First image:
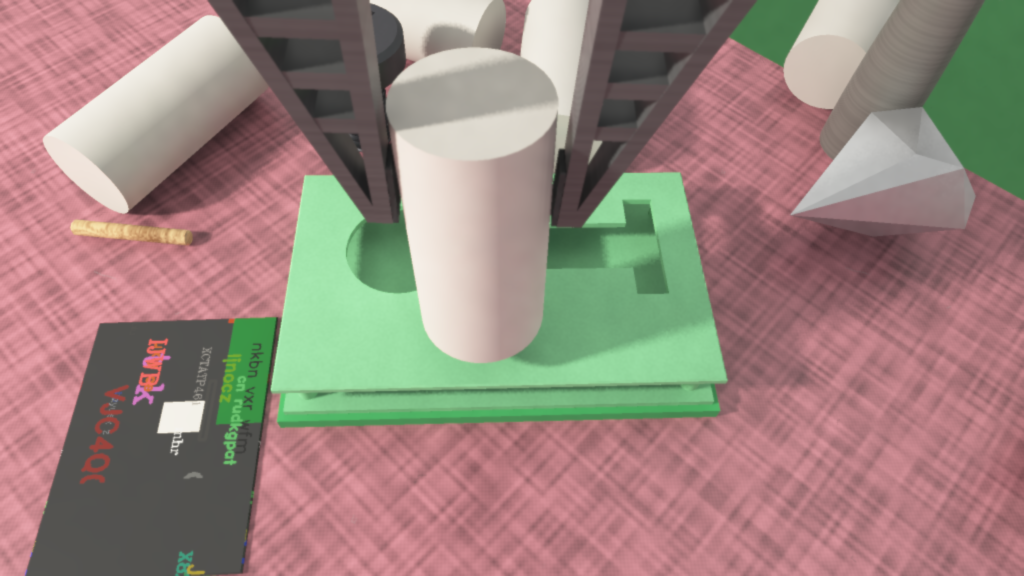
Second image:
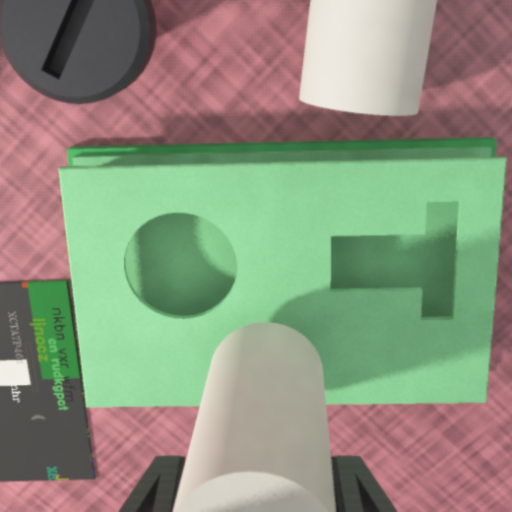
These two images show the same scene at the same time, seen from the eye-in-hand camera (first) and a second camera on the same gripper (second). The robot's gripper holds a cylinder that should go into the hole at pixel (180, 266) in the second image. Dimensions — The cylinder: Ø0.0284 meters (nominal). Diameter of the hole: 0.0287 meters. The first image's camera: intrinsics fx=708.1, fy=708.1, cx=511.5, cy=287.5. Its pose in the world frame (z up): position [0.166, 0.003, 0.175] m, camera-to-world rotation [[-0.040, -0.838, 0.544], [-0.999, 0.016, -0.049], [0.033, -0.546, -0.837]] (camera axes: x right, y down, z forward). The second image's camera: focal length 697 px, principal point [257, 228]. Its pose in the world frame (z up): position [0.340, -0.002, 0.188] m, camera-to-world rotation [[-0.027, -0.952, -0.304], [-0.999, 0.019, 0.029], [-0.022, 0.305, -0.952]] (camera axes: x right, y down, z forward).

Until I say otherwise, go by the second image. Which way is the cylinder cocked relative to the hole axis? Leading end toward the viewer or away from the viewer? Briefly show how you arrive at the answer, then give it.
If it were straight, the cylinder would be seen about 30° from end-on
It's seen about 27° from end-on
Its back end leans 30 - 27 = 3° toward the viewer, so its leading end points away from the viewer
So: Away
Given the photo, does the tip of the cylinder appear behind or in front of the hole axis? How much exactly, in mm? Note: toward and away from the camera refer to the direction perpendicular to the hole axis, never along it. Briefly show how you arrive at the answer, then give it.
The second image: leading end at [266, 375], hole at [180, 266]
The first image: leading end at [482, 310], hole at [400, 247]
Let g be the gap along the axis, d the offset away from the second image's camera, and s the offset to the right in the second image
s ≈ 25.6 mm
In the second image it looks 18.3 mm out along the axis: 0.38 g + 0.91 d - 0.18 s = 18.3
In the first image it looks -17.5 mm out along the axis: 0.6 g - 0.75 d - 0.29 s = -17.5
Solving: g = 9.6 mm, d = 21.1 mm
So: Behind, 21.1 mm
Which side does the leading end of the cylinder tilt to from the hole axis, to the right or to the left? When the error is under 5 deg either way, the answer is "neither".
neither
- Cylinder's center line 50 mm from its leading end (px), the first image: [474, 152]
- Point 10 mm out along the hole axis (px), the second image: [175, 281]
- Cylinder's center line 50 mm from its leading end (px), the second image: [256, 502]
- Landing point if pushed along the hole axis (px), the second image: [266, 356]
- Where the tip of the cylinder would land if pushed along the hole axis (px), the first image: [482, 330]
